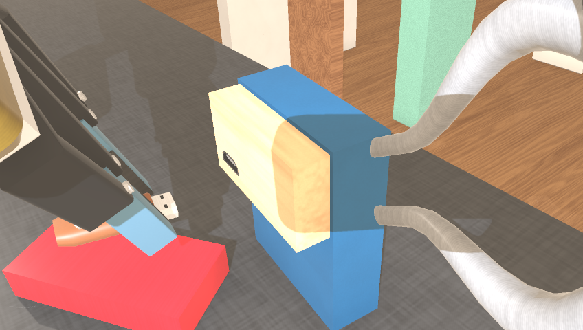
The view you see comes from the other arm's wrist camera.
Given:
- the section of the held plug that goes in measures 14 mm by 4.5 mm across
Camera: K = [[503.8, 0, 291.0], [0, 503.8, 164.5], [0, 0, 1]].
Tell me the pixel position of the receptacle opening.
(230, 161)
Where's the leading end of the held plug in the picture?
(173, 202)
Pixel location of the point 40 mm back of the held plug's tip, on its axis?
(78, 227)
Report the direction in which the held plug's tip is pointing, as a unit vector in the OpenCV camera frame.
[0.89, -0.22, 0.39]
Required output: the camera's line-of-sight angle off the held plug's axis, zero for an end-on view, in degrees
81°
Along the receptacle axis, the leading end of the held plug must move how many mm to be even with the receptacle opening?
28.9 mm
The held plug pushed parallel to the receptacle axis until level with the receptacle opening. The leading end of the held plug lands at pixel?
(232, 180)
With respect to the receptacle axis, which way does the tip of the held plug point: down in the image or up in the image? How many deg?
down, 6°
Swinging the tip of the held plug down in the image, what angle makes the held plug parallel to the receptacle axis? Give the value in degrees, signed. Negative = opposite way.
-6
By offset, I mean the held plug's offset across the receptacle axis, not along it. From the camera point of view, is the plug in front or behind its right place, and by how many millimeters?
Behind, 6.7 mm
